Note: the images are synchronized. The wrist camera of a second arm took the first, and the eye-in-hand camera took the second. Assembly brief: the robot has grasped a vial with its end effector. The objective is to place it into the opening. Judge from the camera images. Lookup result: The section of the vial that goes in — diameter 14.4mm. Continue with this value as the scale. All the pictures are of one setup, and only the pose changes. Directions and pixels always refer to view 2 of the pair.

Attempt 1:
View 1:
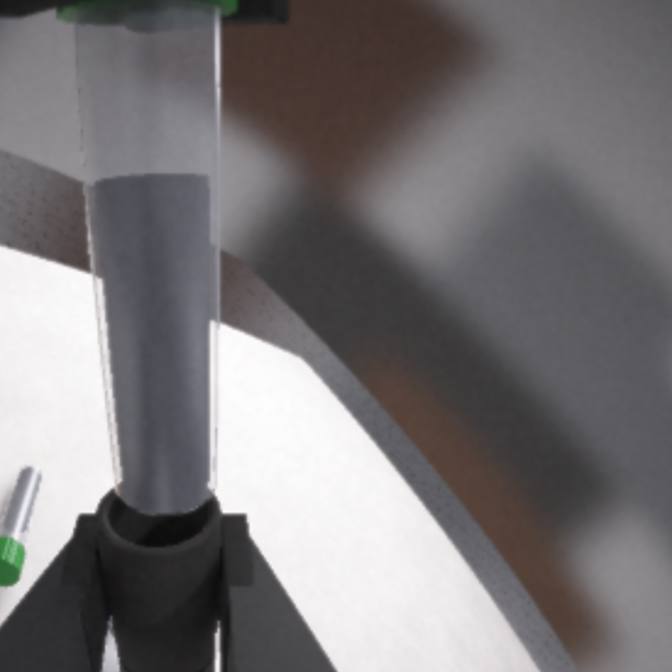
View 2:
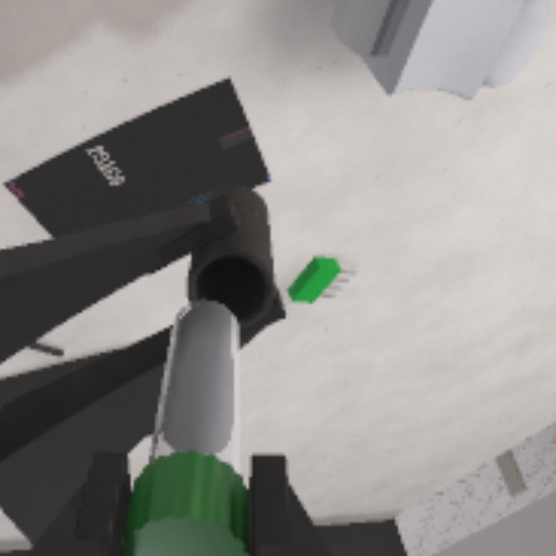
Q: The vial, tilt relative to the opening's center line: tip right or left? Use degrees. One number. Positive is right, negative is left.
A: 0
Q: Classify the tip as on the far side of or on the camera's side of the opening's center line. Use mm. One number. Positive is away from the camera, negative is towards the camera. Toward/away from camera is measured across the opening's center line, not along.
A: +5.3
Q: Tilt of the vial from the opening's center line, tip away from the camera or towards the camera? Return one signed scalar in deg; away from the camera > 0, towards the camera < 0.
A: +1
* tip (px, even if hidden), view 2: [205, 327]
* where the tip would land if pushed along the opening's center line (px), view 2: [207, 309]

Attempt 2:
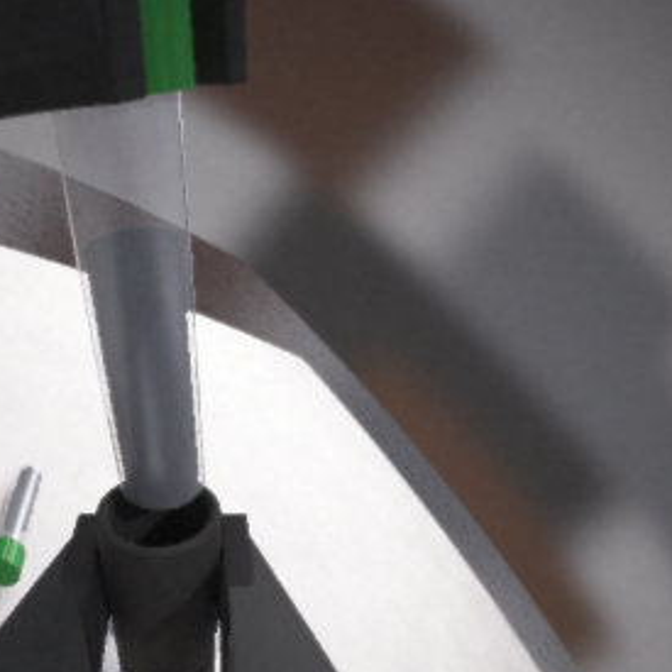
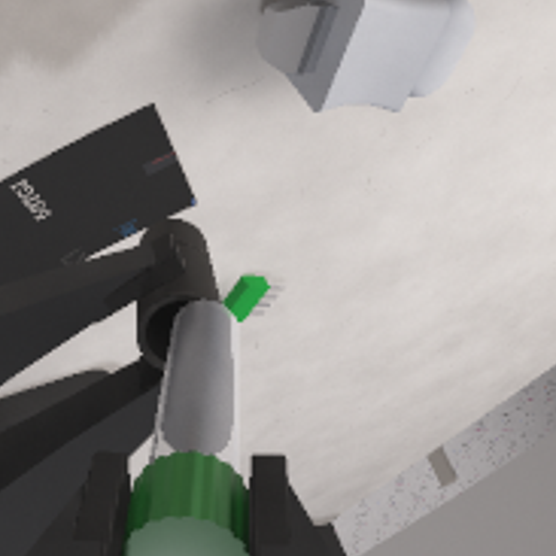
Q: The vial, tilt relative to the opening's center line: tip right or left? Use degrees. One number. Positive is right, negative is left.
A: +7
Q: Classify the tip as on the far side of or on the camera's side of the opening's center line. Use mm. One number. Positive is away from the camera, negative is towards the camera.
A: -1.5
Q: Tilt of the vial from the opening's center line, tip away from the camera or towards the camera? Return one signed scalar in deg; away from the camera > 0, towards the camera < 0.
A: +1
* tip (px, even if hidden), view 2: [205, 327]
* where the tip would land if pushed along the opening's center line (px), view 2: [205, 325]

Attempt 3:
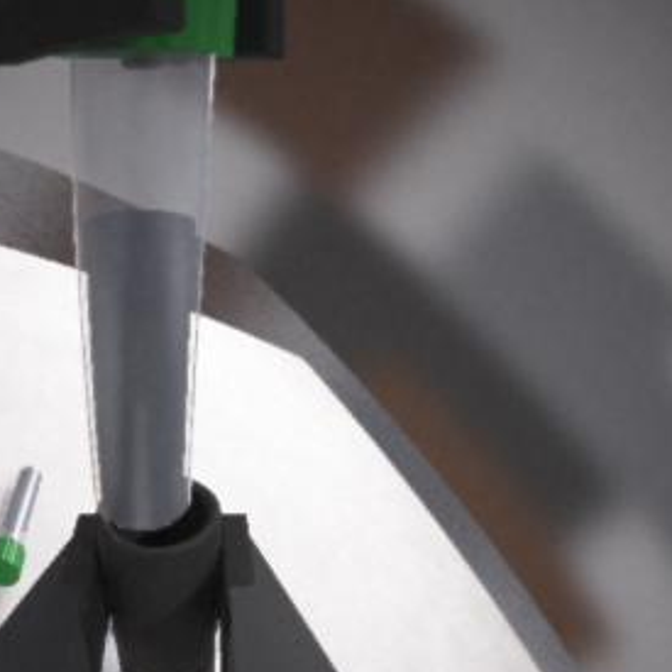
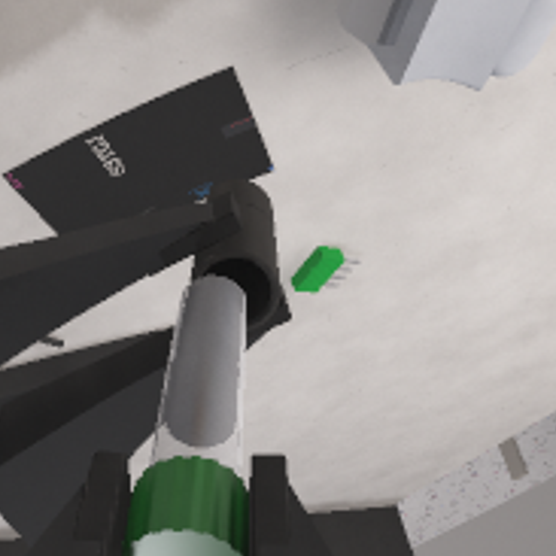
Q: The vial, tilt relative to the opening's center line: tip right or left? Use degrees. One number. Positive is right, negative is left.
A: +1
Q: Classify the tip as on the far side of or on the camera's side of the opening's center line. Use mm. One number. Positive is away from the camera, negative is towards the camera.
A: +0.4
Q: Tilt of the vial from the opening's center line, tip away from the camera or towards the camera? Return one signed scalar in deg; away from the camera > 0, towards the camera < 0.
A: -3
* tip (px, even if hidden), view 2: [213, 302]
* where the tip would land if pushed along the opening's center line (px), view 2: [214, 293]
